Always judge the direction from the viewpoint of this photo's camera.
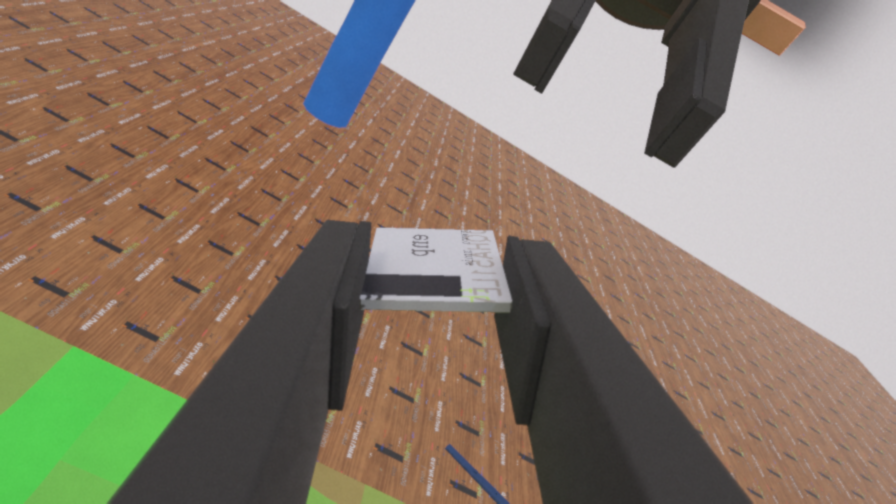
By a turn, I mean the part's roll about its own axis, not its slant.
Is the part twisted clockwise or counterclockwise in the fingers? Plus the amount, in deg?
Counterclockwise, 4.6°
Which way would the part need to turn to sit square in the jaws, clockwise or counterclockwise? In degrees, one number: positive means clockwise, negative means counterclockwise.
4.6
